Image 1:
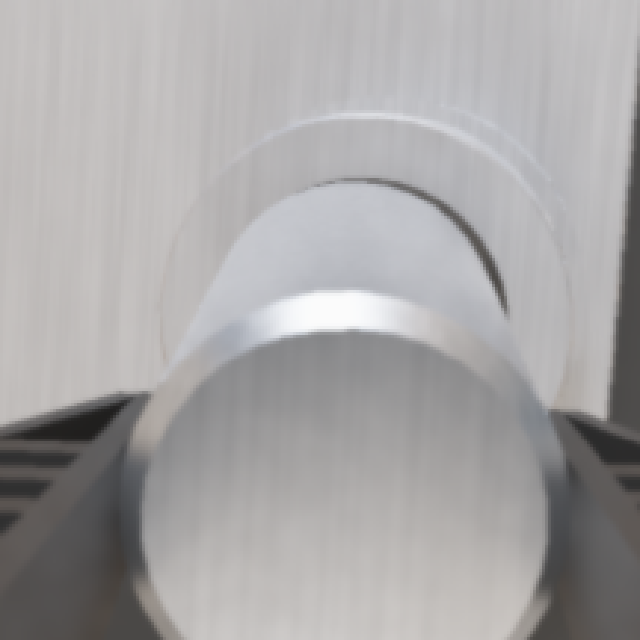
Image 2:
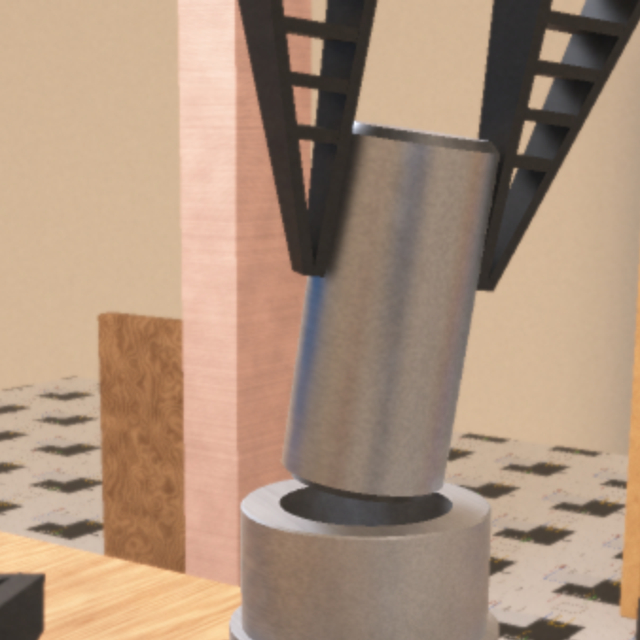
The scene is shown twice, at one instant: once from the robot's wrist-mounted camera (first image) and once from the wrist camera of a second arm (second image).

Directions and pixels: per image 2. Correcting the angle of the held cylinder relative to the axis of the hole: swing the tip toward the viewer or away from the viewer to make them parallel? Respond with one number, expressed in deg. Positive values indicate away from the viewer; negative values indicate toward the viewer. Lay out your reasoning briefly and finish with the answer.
If it were straight, the held cylinder would be seen about 76° from end-on
It's seen about 75° from end-on
Its tail end leans 76 - 75 = 1° toward the viewer, so its tip points away from the viewer
Answer: -1
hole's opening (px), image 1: (362,322)
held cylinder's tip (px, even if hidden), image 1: (352,319)
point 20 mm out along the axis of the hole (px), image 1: (337,352)
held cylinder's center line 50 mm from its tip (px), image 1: (346,478)
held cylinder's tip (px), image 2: (361,480)
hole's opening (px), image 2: (366,502)
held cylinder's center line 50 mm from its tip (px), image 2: (407,185)
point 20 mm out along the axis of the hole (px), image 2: (367,387)
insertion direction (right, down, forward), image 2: [-0.01, 0.97, 0.22]
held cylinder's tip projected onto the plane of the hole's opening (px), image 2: (360,502)
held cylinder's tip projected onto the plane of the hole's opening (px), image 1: (357,314)
